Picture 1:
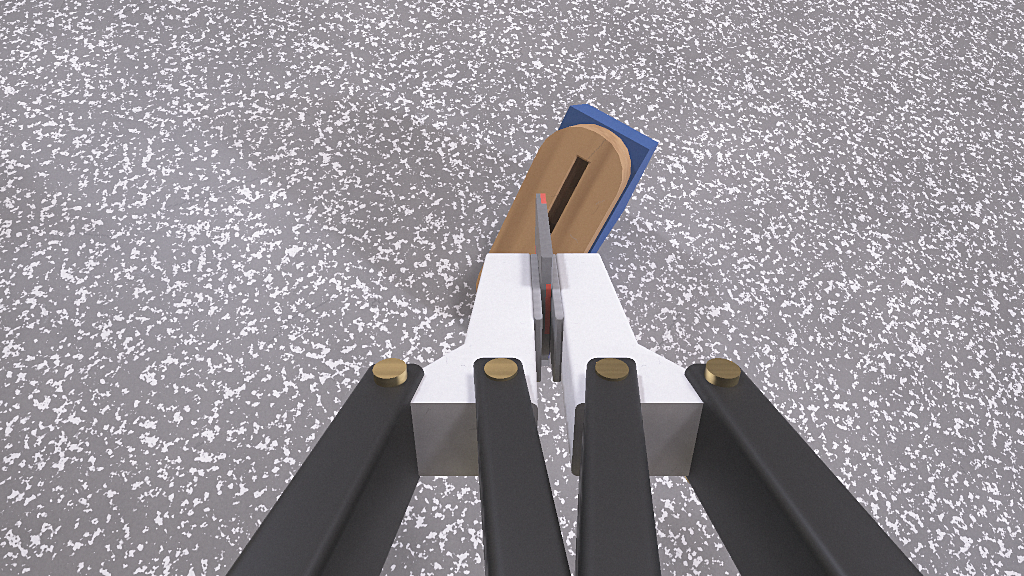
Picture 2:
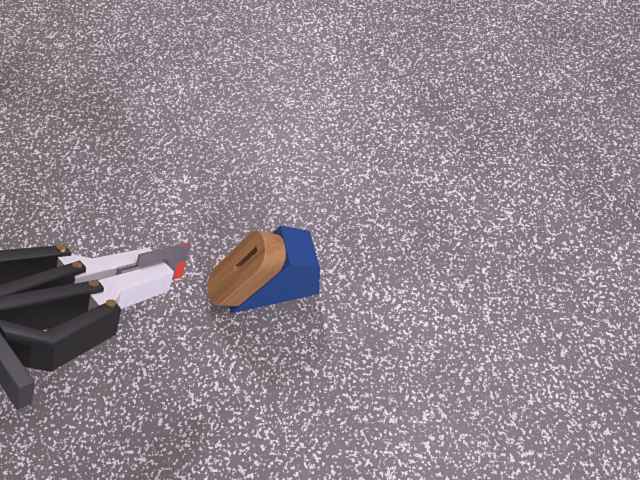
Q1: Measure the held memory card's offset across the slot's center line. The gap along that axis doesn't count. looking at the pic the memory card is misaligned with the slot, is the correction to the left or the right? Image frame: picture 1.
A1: to the left
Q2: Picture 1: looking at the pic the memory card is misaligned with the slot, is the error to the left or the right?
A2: to the right
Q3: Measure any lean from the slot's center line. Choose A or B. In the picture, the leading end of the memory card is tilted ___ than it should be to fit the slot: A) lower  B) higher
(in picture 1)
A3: B
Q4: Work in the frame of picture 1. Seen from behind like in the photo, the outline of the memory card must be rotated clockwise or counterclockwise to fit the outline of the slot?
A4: clockwise
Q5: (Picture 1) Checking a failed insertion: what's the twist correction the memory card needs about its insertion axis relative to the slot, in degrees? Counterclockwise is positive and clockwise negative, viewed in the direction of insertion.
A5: -24°
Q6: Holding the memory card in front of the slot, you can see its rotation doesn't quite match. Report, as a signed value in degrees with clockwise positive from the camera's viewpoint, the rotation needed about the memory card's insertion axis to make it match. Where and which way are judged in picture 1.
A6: +24 degrees
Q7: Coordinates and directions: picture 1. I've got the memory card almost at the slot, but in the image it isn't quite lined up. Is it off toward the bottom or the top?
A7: bottom
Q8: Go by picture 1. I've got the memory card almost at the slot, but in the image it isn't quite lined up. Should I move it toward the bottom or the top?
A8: top
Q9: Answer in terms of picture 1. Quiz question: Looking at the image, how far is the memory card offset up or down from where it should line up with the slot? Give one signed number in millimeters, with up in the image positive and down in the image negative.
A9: -3 mm
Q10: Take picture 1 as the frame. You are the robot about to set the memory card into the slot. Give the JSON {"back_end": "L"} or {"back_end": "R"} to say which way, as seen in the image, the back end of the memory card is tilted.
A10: {"back_end": "R"}
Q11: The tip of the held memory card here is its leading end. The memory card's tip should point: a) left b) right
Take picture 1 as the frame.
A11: b
